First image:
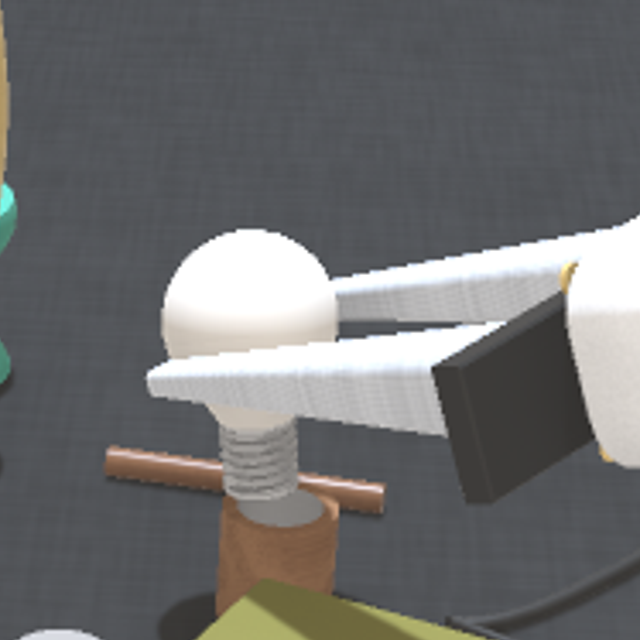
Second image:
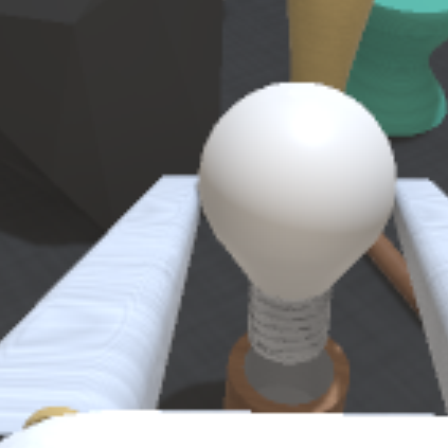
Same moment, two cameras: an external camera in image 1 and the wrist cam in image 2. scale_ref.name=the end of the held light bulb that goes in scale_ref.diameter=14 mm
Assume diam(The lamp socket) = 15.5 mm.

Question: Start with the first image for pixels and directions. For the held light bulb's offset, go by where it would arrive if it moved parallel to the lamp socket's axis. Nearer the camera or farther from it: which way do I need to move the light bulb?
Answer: Nearer the camera.

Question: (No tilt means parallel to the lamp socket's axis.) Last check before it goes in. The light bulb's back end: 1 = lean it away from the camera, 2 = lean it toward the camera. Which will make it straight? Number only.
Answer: 2

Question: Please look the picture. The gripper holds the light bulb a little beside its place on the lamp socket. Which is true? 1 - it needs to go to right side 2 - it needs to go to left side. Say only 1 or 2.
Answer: 1

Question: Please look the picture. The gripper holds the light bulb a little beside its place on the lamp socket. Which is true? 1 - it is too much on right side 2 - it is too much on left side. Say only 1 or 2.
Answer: 2

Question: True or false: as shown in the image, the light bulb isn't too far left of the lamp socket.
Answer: False

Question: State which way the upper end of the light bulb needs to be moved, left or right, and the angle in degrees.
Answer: Right, 7 degrees

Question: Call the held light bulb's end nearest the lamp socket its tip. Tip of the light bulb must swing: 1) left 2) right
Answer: 1

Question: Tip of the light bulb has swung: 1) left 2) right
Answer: 2
